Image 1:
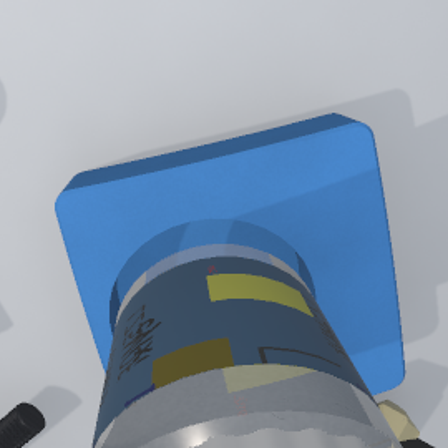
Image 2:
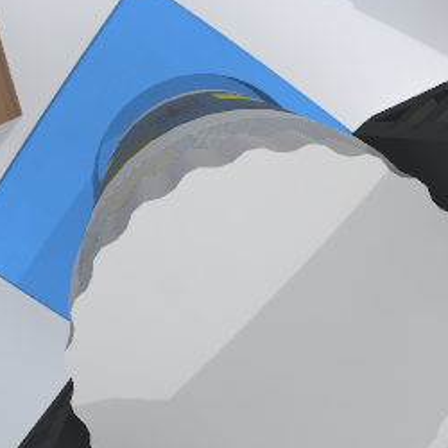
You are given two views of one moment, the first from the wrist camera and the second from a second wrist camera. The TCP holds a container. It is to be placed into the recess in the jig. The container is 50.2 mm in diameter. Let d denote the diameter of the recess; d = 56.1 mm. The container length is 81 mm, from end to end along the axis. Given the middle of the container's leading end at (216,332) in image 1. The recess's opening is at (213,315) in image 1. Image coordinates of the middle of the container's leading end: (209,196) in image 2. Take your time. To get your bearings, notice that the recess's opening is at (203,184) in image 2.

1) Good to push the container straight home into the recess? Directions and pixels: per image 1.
Yes. It's lined up and straight, so slide it straight in.
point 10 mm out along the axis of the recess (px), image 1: (216,333)
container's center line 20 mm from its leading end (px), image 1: (224,375)
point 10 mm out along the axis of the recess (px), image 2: (207,193)
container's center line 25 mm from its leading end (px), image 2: (223,224)
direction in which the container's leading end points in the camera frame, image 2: [-0.01, -0.20, 0.98]
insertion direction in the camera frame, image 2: [-0.02, -0.19, 0.98]
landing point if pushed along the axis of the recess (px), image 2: (204,186)
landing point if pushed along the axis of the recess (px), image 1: (213,313)
